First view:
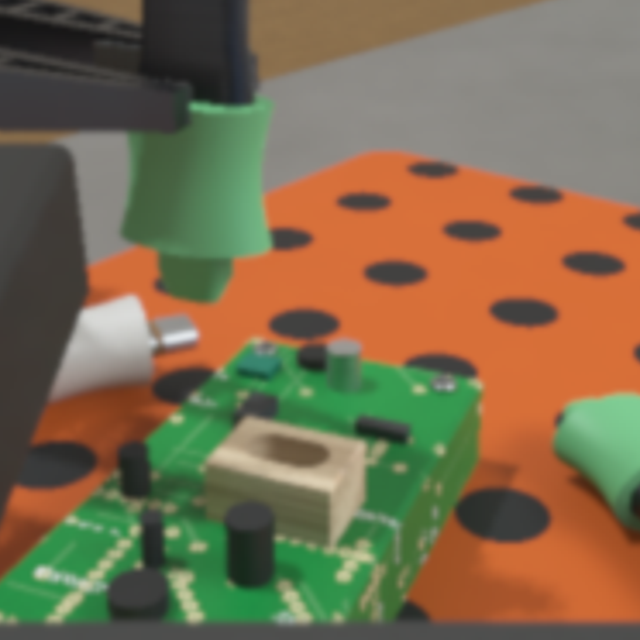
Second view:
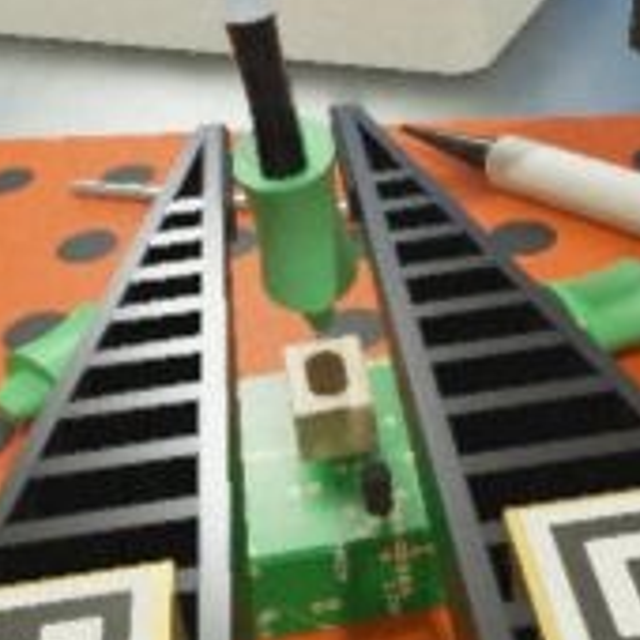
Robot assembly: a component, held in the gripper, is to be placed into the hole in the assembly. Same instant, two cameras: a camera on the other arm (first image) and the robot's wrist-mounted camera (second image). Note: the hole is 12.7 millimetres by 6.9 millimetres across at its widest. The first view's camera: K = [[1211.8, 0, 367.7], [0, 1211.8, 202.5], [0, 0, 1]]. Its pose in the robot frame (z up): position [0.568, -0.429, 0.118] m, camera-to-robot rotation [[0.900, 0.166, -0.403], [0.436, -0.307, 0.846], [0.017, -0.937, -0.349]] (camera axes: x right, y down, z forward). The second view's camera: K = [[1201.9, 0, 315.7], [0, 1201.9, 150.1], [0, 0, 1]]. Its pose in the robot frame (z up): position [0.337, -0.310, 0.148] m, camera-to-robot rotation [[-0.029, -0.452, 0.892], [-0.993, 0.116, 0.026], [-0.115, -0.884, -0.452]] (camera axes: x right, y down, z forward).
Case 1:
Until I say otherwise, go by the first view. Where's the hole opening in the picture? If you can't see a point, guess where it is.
(286, 450)
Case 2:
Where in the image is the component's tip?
(194, 297)
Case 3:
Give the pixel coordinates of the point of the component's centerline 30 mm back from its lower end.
(195, 81)
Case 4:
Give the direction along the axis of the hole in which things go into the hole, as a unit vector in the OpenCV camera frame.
[-0.02, 0.94, 0.35]
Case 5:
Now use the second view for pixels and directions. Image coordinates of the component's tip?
(320, 316)
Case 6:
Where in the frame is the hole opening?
(326, 373)
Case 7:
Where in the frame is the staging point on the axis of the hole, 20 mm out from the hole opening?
(311, 271)
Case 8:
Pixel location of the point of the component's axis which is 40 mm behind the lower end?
(263, 69)
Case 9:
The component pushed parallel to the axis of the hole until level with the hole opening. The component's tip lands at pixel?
(335, 427)
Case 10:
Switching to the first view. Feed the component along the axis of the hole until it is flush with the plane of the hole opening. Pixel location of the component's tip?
(199, 430)
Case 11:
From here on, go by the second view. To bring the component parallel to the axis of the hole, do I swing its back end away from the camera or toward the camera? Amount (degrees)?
0°
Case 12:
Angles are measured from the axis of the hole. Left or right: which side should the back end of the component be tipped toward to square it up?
Right
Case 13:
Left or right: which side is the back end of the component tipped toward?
Left
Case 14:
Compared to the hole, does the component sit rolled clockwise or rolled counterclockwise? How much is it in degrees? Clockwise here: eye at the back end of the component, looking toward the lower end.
Clockwise, 2°
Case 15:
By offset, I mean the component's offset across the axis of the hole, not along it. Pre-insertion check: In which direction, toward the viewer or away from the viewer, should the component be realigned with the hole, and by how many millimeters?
Away from the viewer, 13.6 mm
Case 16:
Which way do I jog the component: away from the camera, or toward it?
away
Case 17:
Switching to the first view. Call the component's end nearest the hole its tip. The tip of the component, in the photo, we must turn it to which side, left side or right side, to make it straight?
right
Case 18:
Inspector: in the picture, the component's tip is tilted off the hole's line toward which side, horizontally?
Left
